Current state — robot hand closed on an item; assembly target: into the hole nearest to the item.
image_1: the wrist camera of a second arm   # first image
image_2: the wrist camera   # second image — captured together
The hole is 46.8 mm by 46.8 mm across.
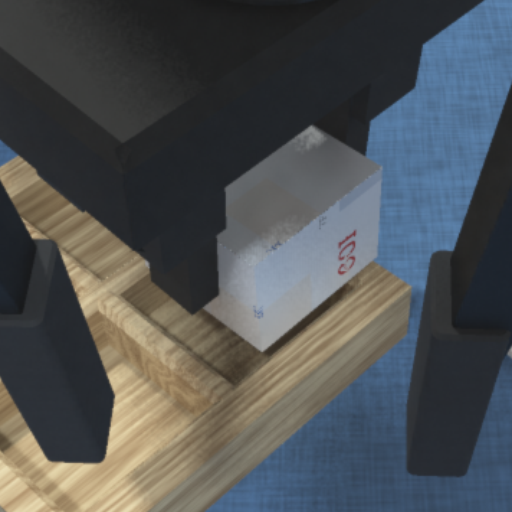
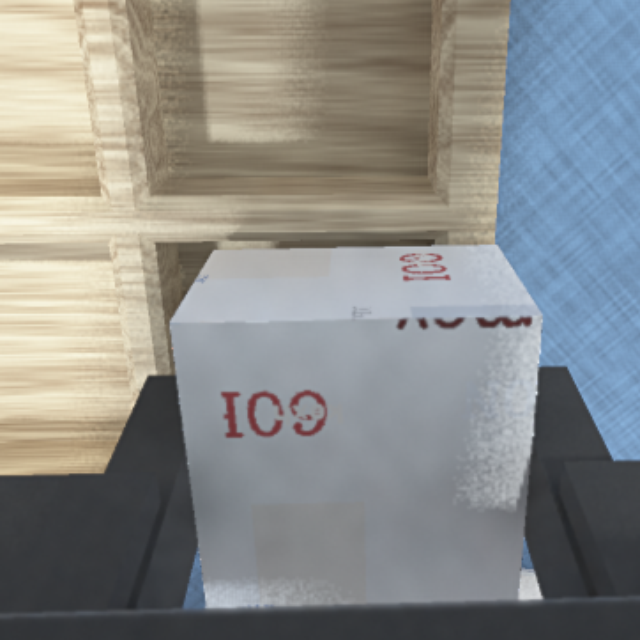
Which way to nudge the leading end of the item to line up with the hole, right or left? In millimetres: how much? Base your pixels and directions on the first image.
Left, 7.8 mm

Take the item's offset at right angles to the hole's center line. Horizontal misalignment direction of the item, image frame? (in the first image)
right

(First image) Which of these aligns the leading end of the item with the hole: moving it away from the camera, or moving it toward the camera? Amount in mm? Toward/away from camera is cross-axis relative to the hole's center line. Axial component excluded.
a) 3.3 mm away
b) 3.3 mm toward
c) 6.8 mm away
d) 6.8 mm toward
d

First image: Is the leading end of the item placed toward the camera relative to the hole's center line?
No

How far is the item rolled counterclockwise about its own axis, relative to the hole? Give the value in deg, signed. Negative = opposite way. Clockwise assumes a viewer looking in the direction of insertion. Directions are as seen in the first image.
0.6
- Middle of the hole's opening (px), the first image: (236, 286)
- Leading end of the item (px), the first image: (261, 261)
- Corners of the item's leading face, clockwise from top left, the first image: (145, 265), (260, 180), (377, 256), (262, 352)
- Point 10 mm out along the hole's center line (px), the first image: (233, 261)
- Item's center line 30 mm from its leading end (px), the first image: (254, 178)
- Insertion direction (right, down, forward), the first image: [0.02, 0.53, 0.85]
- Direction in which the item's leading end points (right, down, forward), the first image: [0.02, 0.53, 0.85]
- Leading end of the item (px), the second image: (358, 375)
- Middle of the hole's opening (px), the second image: (300, 372)
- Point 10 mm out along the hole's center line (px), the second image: (296, 398)
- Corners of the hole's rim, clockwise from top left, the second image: (151, 245), (435, 242), (428, 482), (181, 485)
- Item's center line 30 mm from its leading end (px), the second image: (360, 469)
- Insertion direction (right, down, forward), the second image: [-0.02, -0.40, 0.92]
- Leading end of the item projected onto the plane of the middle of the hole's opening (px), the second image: (358, 370)
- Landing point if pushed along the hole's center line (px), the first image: (261, 265)
